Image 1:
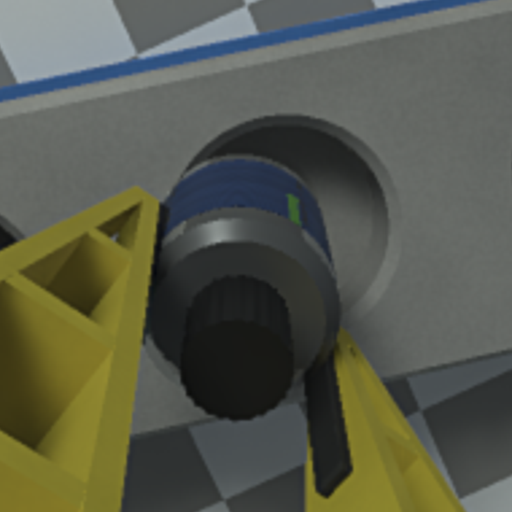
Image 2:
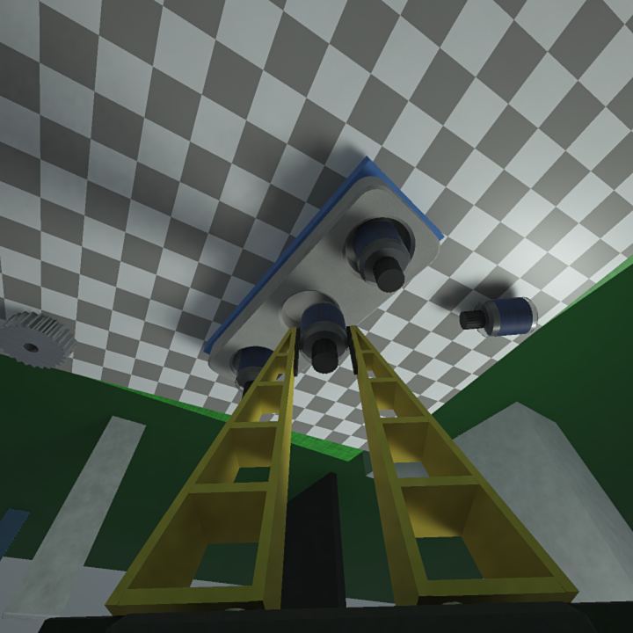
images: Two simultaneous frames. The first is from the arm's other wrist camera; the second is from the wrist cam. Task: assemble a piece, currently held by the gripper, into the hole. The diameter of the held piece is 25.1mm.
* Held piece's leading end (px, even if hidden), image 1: [240, 230]
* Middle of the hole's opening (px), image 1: [285, 234]
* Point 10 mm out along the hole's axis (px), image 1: [294, 248]
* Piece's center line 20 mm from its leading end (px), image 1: [239, 284]
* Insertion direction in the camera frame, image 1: [-0.09, -0.19, 0.98]
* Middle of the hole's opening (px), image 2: [309, 316]
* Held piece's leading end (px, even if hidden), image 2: [322, 318]
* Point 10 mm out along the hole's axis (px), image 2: [309, 326]
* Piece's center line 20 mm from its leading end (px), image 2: [323, 336]
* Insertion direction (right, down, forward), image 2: [-0.03, -0.62, 0.78]
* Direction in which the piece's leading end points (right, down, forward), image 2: [-0.01, -0.47, 0.88]
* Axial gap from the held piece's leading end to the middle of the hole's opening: 7 mm
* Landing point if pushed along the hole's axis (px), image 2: [322, 312]
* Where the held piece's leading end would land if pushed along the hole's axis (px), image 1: [236, 221]

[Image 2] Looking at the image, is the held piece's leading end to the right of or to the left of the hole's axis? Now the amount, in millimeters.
Right, 8 mm

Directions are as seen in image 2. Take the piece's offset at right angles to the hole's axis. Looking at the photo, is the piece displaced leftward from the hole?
No

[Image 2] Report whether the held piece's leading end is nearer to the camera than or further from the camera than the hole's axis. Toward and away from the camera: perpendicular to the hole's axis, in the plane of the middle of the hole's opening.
Nearer

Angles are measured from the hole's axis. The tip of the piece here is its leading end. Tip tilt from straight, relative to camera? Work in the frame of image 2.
10° away from the camera.

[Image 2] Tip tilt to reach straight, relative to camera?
10° toward the camera.

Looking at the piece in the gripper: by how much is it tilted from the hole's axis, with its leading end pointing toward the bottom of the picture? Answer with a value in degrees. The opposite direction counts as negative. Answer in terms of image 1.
-9

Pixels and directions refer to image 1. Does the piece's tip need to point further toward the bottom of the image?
Yes
